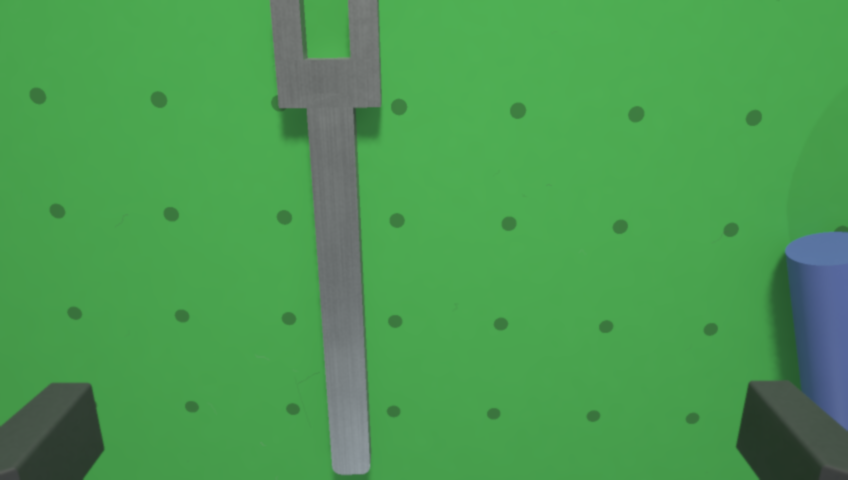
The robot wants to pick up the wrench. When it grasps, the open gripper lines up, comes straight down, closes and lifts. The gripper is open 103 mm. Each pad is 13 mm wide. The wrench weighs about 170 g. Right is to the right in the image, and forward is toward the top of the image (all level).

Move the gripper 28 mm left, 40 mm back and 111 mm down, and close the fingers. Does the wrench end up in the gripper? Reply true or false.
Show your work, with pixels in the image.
Open fingertips: (189, 321) and (487, 321)
Their height above the table: 4 mm
Way in: clear.
The fingers overlap it by 4 mm from their tips.
Width at the pads: 13 mm
Once gripped, the pads press on it head-on.
Weight: about 170 g
Center of mass: (339, 239), 30 mm horizontally from the middle of where it's gripped
The pads can hold that.
Answer: true

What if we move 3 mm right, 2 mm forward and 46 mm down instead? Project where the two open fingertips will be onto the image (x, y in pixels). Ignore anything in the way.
(208, 287) and (661, 286)
